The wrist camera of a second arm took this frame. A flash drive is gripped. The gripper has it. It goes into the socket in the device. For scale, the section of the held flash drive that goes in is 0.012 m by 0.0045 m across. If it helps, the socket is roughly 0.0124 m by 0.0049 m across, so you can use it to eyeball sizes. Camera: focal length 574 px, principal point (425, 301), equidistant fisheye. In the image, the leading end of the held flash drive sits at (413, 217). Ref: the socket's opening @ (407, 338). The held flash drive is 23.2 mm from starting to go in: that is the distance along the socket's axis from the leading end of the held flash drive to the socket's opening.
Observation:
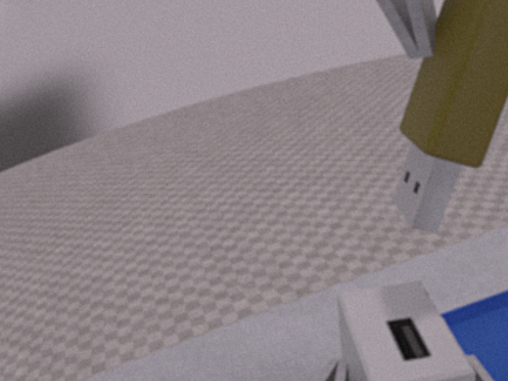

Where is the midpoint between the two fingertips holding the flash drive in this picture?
(503, 38)
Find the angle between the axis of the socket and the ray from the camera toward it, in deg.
53
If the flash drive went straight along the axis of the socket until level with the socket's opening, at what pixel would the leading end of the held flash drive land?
(411, 331)
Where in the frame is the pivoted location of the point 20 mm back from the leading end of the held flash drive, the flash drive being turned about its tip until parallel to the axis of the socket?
(415, 97)
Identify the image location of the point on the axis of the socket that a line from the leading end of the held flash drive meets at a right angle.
(409, 222)
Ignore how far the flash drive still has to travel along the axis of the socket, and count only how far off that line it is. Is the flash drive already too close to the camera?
No
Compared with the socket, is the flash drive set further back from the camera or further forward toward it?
Further back
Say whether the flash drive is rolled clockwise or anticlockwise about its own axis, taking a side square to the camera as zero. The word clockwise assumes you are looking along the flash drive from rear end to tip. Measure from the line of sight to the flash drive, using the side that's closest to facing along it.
anticlockwise
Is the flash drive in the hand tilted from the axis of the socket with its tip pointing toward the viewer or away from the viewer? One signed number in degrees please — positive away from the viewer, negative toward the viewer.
-8
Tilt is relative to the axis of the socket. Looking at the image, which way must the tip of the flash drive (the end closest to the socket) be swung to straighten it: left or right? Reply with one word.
right
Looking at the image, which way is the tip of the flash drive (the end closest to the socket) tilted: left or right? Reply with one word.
left
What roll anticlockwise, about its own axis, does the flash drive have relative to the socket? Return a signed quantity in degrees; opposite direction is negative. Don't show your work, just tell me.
0
